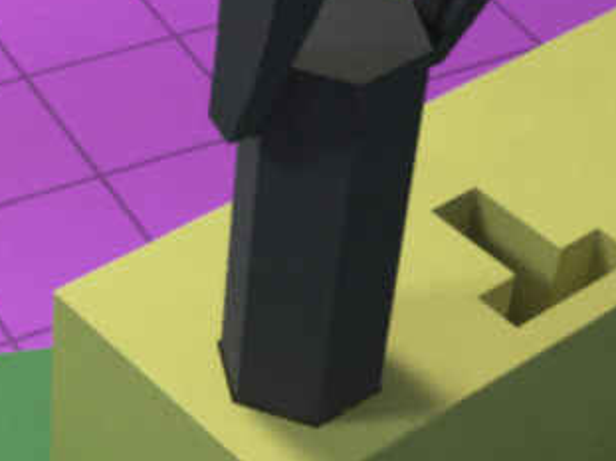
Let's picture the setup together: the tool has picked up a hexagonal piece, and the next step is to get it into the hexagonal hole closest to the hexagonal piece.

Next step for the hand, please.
It's lined up and straight, so slide it straight in.
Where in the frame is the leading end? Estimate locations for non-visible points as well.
(299, 364)
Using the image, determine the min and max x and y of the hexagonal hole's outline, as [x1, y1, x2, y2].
[218, 309, 380, 425]
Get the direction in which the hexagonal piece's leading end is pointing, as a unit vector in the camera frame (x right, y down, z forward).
[-0.04, 0.73, 0.68]
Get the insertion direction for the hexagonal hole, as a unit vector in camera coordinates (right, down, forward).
[-0.04, 0.74, 0.68]
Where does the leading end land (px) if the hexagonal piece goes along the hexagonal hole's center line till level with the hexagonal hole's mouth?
(299, 365)
